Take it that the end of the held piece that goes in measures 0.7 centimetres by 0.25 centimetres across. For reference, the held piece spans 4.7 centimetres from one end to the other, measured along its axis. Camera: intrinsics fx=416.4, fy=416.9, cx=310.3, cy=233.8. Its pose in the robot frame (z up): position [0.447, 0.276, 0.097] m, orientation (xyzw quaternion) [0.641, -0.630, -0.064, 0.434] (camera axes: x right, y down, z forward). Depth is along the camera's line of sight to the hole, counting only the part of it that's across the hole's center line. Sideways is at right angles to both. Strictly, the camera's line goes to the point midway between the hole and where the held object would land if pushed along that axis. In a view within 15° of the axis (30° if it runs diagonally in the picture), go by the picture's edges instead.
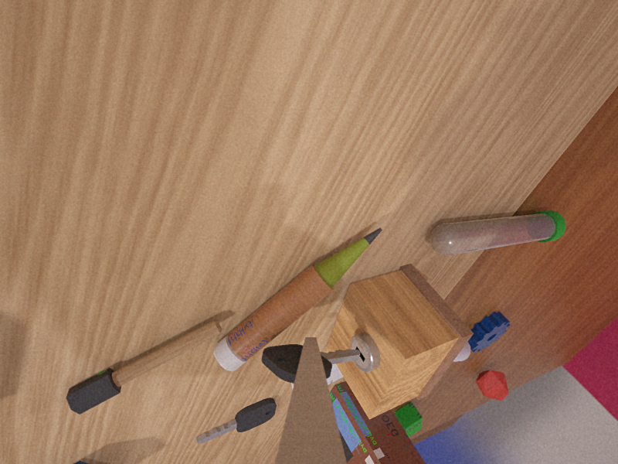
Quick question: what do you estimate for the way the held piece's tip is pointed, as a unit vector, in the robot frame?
[-0.30, -0.95, 0.02]
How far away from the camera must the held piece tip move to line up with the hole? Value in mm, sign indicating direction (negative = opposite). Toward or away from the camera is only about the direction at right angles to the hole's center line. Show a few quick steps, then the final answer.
Tip at [358, 353], hole at [360, 354]
Gap along the axis ≈ 3.4 mm
Pushed straight in, it lands at [364, 350]
Its miss has a component of 5.0 px towards the camera
Scale that way ≈ 1.12 px/mm
Offset = 5.0 / 1.12 = 4.5 mm
Final answer: 4.5
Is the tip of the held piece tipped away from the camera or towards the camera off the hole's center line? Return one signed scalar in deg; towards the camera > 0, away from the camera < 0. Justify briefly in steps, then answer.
If it were straight, the held piece would be seen about 60° from end-on
It's seen about 45° from end-on
Its tail end leans 60 - 45 = 15° towards the camera, so its tip points away from the camera
Final answer: -15
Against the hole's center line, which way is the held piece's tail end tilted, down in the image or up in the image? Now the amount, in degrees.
up, 8 degrees
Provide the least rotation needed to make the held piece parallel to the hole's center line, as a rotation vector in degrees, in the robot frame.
[1, 0, 17]
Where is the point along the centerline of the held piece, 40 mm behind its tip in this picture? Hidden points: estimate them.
[285, 364]
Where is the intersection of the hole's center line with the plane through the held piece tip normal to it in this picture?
[354, 356]
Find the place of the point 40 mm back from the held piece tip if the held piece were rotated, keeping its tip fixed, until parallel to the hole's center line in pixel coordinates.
[277, 383]
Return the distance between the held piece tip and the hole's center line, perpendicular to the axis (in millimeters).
4.5 mm
